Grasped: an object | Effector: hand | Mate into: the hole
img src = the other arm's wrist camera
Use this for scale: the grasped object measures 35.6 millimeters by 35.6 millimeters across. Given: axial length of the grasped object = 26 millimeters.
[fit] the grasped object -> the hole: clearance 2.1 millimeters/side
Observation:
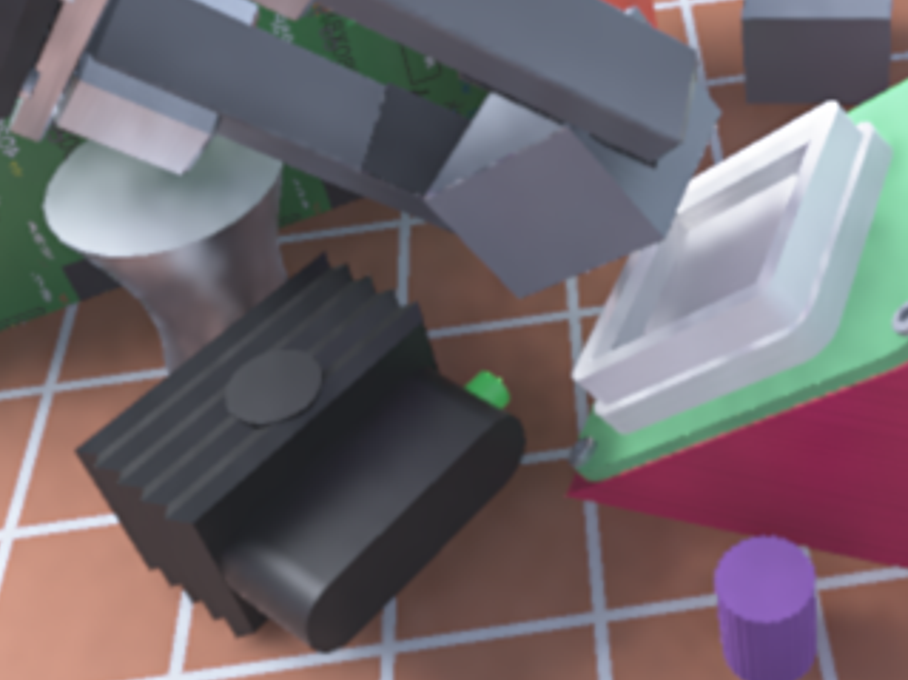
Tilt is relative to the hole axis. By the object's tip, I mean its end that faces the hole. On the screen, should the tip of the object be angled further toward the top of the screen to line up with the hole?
Yes

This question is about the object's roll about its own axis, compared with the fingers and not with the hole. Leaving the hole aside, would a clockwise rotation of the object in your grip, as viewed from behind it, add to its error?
No

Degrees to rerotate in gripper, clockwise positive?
+12°

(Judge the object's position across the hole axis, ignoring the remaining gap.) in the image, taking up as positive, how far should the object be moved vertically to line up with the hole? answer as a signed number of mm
+5.9 mm

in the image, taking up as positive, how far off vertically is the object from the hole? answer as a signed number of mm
-5.9 mm

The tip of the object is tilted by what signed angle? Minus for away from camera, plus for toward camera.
-4°

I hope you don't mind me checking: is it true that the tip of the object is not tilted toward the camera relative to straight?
Yes

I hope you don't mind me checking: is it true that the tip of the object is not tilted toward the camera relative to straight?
Yes
